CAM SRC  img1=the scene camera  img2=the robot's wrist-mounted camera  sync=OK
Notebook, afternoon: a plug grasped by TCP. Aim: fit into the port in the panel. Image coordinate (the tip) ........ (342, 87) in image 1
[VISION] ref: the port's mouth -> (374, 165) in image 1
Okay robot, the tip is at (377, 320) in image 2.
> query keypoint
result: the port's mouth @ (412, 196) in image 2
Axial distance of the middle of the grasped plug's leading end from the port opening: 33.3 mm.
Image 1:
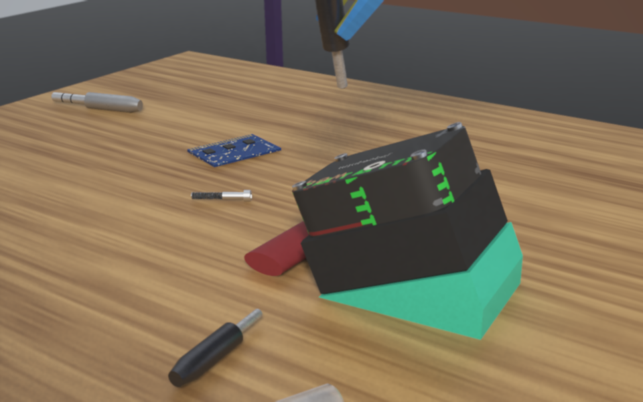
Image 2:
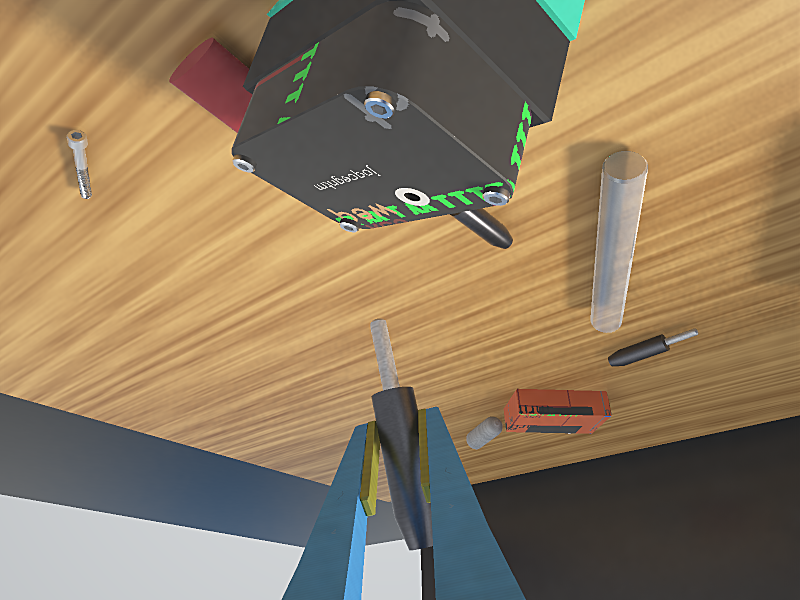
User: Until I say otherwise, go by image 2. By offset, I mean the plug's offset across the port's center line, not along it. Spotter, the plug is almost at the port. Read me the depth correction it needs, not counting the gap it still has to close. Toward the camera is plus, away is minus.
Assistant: +1 mm
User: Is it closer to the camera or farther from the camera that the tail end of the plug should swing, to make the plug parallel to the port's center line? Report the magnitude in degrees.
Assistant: Farther, 8 degrees
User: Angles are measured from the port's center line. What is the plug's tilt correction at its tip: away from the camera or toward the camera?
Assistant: The tip needs 8° toward the camera.
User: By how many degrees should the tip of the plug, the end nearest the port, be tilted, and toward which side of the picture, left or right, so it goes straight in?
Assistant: 26° to the right
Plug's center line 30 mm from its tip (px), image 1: (331, 16)
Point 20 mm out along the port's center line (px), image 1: (356, 118)
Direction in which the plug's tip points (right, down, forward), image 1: [0.15, 0.78, 0.60]
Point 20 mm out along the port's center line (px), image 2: (391, 268)
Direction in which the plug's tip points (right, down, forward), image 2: [-0.20, -0.92, 0.34]
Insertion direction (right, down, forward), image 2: [0.26, -0.93, 0.26]
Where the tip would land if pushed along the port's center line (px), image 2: (412, 198)
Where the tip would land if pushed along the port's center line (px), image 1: (372, 166)
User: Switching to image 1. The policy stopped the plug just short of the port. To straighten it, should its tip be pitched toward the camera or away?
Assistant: Its tip should be pitched toward the camera.
